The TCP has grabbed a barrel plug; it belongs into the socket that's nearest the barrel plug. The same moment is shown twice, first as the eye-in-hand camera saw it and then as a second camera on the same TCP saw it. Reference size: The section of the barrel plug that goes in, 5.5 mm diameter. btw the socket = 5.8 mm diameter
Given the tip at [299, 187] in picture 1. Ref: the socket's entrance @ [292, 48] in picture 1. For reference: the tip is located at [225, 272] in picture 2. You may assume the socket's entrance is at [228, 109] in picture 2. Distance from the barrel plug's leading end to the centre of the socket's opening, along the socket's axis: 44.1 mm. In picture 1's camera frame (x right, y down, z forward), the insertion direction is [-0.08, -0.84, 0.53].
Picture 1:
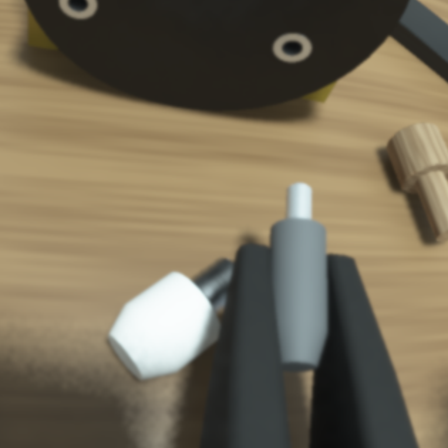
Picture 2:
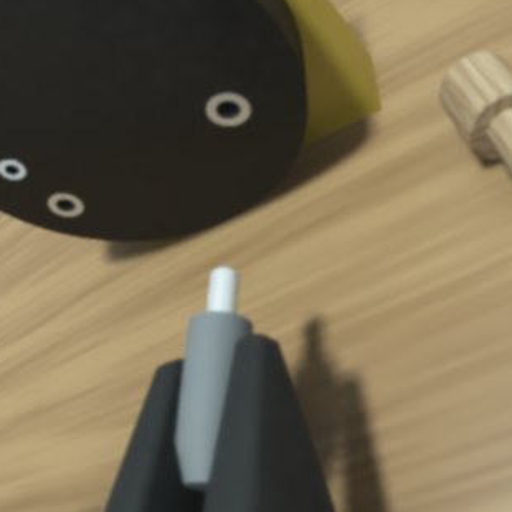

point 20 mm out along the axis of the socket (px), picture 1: [293, 103]
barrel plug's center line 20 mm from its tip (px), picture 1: [297, 271]
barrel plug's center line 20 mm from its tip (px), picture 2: [216, 373]
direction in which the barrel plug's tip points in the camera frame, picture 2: [0.04, -0.86, 0.50]
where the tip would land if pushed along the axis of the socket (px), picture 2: [231, 108]
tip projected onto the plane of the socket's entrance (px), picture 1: [295, 49]
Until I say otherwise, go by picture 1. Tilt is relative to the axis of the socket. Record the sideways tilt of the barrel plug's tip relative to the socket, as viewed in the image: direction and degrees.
Right, 3°
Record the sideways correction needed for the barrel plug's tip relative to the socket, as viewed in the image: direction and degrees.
Left, 3°
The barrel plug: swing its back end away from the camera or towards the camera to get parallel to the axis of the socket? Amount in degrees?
2 deg away
